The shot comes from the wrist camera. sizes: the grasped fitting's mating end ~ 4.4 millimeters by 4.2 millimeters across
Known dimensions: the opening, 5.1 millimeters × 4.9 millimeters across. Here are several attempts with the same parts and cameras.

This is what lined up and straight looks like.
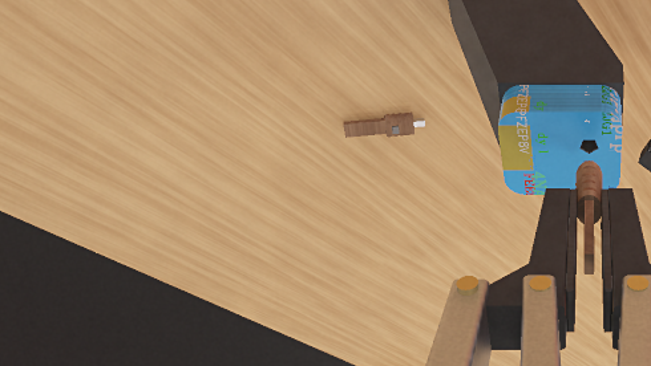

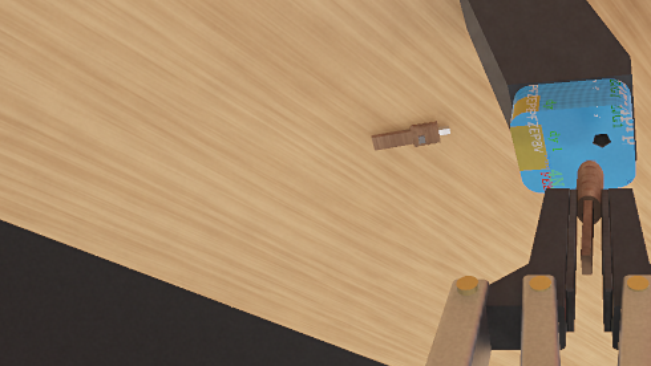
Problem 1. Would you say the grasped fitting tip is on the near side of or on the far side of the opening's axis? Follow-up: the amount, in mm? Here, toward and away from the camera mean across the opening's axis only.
0 mm
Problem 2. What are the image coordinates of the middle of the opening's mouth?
[601, 140]

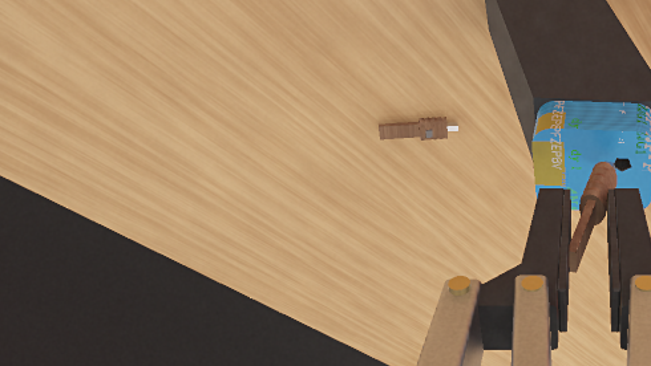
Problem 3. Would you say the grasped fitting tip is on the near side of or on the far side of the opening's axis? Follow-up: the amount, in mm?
3 mm to the near side
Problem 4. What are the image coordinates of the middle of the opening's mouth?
[622, 164]

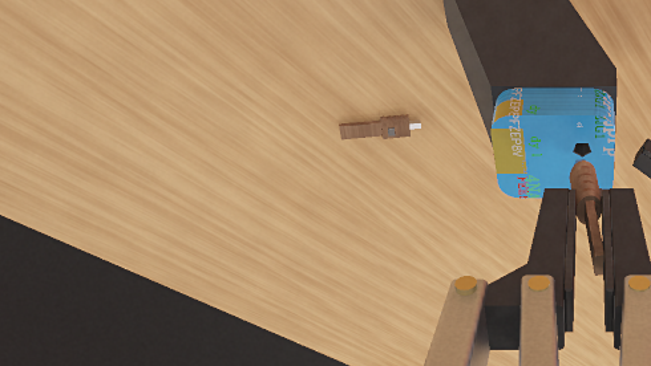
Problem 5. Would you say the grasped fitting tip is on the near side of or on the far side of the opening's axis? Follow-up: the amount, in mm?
1 mm to the near side
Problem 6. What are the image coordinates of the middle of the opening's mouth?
[582, 149]

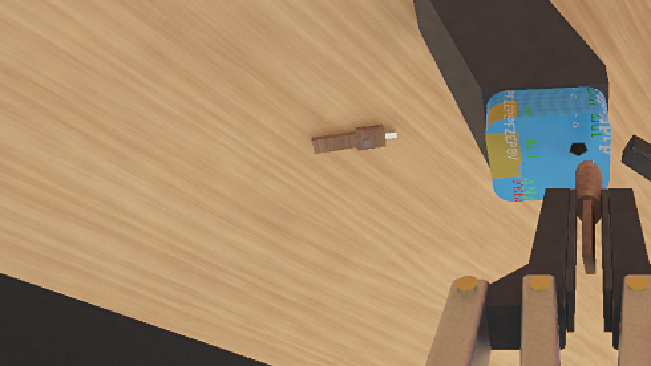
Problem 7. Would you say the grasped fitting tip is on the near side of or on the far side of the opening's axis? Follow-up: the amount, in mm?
0 mm
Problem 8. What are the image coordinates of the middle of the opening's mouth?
[578, 148]

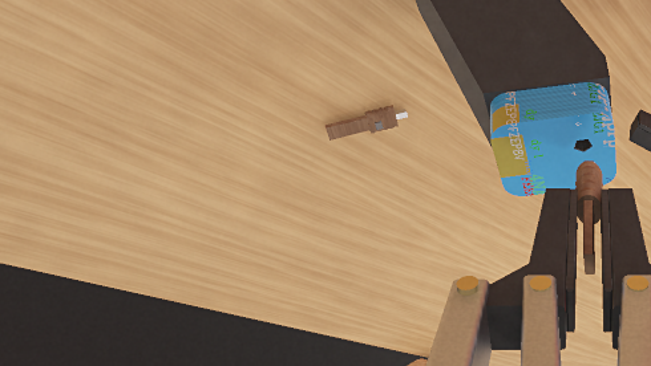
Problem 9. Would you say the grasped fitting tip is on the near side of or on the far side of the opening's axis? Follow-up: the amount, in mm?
1 mm to the near side
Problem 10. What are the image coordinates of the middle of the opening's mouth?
[583, 145]
